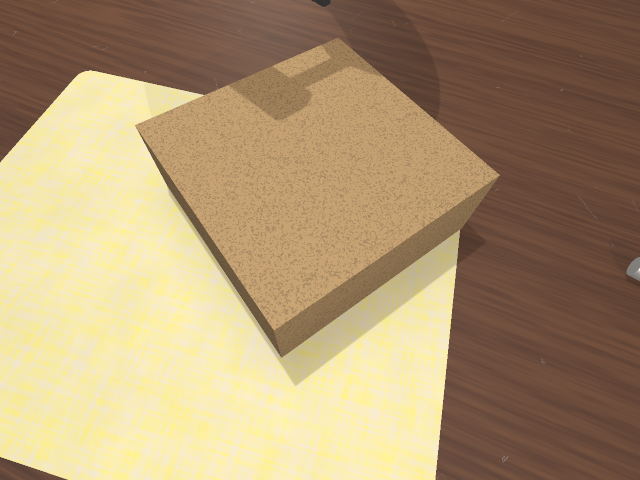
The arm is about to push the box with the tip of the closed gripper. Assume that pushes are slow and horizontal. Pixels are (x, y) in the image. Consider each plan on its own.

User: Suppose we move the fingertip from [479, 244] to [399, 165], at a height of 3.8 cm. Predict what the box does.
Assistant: It slides, and turns counterclockwise by about 20° (seen from above).

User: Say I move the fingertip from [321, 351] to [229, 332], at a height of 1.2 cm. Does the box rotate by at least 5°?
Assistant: Yes

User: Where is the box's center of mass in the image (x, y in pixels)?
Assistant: [312, 181]
